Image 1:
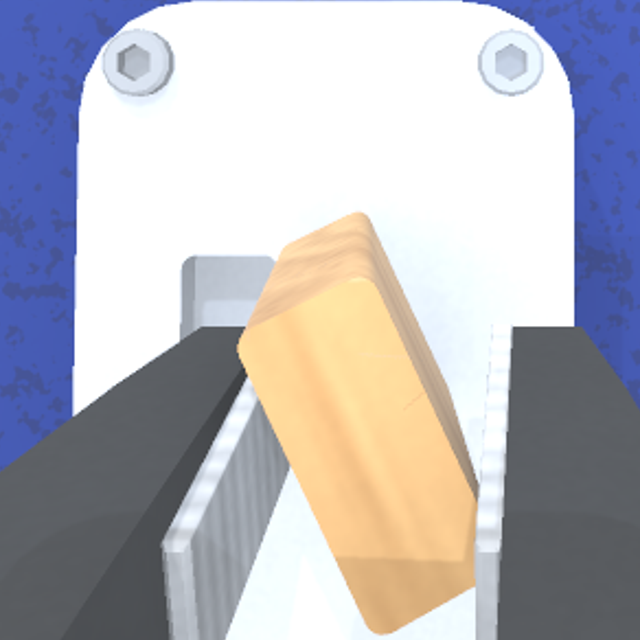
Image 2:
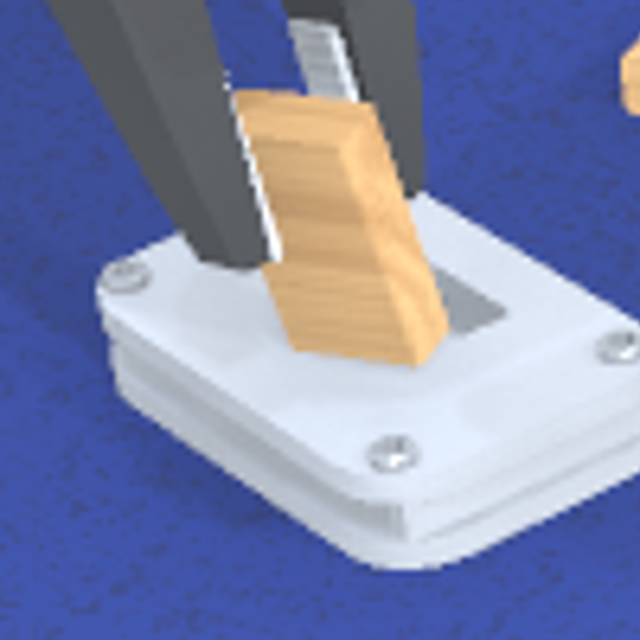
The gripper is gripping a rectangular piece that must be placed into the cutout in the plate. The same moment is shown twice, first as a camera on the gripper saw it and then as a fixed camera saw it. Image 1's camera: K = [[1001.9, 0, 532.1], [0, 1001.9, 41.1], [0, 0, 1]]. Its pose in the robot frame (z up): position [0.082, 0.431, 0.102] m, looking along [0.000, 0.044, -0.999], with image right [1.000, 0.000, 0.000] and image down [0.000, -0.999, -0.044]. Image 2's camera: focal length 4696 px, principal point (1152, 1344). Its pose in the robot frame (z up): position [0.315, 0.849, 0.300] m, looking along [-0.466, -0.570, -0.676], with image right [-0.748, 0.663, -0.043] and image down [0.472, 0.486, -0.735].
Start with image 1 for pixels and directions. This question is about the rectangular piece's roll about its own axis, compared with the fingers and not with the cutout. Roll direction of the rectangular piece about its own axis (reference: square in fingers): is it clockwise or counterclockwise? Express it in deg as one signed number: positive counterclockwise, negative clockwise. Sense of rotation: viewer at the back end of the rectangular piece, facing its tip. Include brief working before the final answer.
Across its tip, its midline runs from (321, 348) to (409, 304)
Square in the fingers, that would run from (317, 327) to (413, 324)
So it's rolled about 25° counterclockwise
So: 25
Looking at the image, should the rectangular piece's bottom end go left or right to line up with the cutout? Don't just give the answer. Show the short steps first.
Tip at (366, 325), cutout at (228, 364)
Gap along the axis ≈ 1.4 mm
Pushed straight in, it lands at (368, 322)
Its miss has a component of 139.9 px right
Scale that way ≈ 11.38 px/mm
Offset = 139.9 / 11.38 = 12.3 mm
So: left
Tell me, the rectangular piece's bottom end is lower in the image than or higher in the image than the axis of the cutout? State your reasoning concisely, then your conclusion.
Tip at (366, 325), cutout at (228, 364)
Gap along the axis ≈ 1.4 mm
Pushed straight in, it lands at (368, 322)
Its miss has a component of 42.5 px up in the image
Scale that way ≈ 11.52 px/mm
Offset = 42.5 / 11.52 = 3.7 mm
So: higher
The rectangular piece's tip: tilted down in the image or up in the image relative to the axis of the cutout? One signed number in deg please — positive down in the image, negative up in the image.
0
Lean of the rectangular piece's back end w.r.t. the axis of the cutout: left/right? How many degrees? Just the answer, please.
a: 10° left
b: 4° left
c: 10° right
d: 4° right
c
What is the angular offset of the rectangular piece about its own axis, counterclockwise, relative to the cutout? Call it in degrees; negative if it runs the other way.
25
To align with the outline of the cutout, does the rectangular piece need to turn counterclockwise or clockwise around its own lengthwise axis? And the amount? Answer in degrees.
clockwise, 25°
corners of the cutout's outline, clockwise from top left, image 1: (181, 255), (278, 255), (275, 475), (177, 475)
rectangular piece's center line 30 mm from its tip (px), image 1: (371, 447)
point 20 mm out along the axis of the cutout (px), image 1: (138, 446)
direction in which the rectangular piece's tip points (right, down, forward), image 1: [-0.17, 0.05, 0.98]
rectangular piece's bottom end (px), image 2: (370, 336)
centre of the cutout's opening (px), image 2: (438, 297)
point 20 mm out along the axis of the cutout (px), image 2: (413, 147)
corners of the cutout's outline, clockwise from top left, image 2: (364, 282), (422, 257), (513, 313), (455, 339)
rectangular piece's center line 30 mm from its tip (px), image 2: (293, 126)
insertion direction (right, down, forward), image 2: [0.04, 0.74, 0.68]
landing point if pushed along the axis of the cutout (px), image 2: (371, 347)
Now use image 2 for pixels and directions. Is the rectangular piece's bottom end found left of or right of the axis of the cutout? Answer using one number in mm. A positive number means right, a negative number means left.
-8.8
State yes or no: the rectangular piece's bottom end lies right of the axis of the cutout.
no
